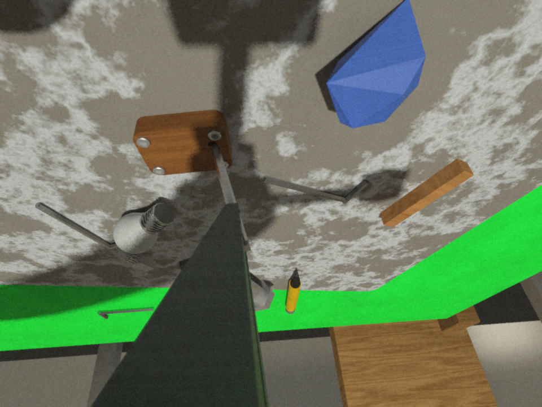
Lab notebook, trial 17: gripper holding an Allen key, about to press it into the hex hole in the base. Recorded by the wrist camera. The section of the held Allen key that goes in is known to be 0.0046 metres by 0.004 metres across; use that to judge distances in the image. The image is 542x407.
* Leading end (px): (214, 146)
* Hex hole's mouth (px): (212, 144)
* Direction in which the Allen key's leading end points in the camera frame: [-0.29, -0.68, 0.67]
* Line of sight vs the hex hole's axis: 45.0°
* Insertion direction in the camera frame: [-0.08, -0.83, 0.55]
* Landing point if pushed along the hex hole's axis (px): (214, 144)
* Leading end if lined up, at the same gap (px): (212, 146)
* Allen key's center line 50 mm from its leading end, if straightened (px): (212, 227)

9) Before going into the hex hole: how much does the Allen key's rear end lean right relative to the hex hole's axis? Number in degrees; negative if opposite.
9.8

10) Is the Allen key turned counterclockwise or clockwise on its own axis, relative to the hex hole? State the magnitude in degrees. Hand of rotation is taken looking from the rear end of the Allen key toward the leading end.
Unclear from this view: probably between 9.0° clockwise and 30.0° counterclockwise. A closer look or another angle would help.

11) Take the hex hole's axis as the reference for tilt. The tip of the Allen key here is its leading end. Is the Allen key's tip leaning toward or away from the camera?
It's leaning away from the camera.

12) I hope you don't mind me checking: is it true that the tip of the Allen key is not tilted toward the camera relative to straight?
Yes
